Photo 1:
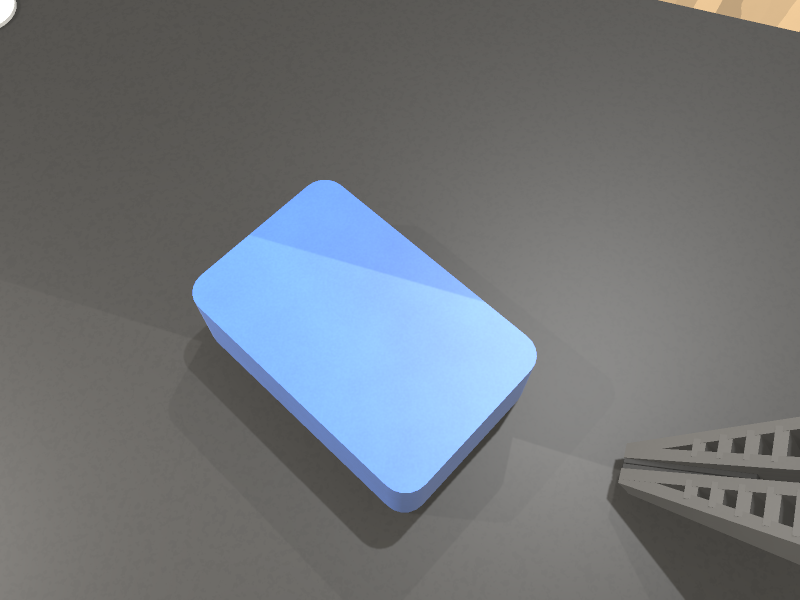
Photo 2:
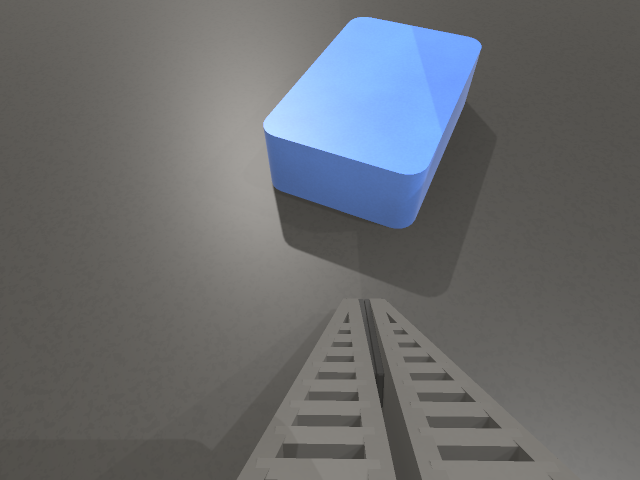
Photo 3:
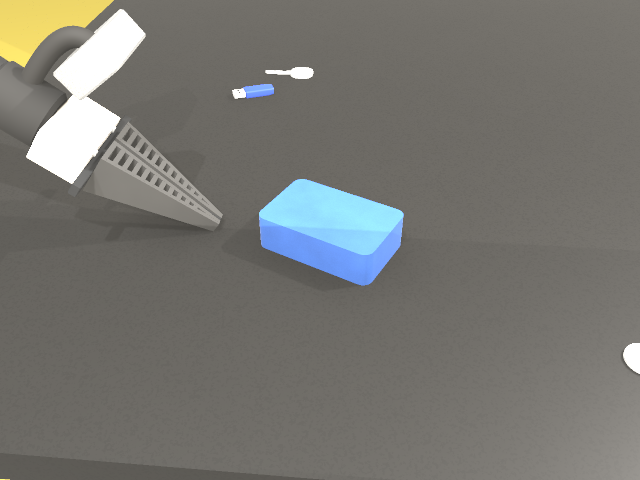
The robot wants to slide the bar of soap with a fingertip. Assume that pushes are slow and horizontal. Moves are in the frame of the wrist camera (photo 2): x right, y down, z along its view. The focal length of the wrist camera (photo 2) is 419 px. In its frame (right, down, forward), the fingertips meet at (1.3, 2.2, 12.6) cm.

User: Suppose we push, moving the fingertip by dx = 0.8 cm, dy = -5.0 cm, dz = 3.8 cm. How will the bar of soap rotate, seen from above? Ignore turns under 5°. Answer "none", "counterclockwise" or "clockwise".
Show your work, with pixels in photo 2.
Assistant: The push goes from (363, 312) to (374, 167).
In photo 2, it goes mostly up.
The center of mass is at (378, 110). Projected to the push's height, it's at (376, 128).
The push's line passes through the center of mass.
Pushing up, through the center of mass, slides it with almost no turn.
Answer: none
